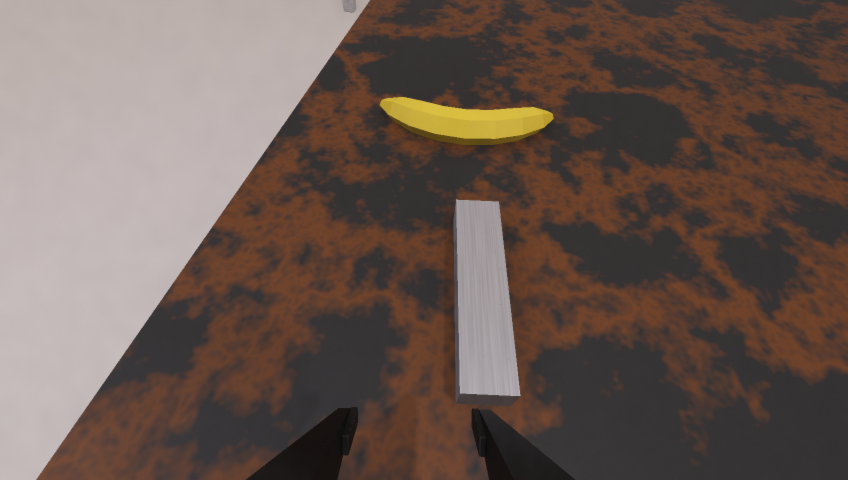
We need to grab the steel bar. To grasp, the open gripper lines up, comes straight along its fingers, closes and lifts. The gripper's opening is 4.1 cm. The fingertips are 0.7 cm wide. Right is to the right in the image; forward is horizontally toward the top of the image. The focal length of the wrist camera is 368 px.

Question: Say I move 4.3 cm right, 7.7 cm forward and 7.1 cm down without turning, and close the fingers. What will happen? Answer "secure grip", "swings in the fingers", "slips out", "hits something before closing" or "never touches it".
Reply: secure grip

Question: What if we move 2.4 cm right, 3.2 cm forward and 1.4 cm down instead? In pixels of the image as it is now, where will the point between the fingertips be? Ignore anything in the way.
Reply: (468, 343)
